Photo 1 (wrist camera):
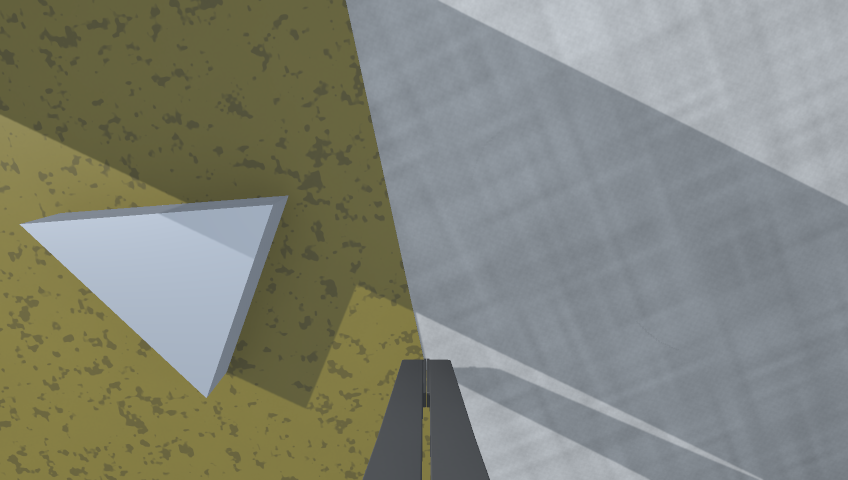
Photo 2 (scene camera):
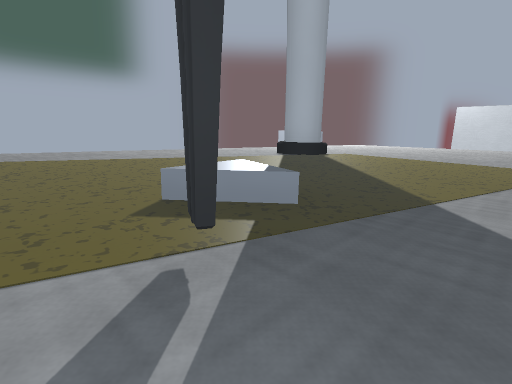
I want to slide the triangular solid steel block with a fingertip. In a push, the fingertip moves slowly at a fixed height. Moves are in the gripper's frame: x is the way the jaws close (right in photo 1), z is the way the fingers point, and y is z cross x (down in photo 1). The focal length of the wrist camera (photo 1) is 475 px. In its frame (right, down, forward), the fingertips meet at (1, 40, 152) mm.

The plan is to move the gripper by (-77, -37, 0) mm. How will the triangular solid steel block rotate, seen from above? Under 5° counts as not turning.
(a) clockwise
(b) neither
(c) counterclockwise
c

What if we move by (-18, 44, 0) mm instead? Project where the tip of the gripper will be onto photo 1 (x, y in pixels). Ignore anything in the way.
(375, 479)
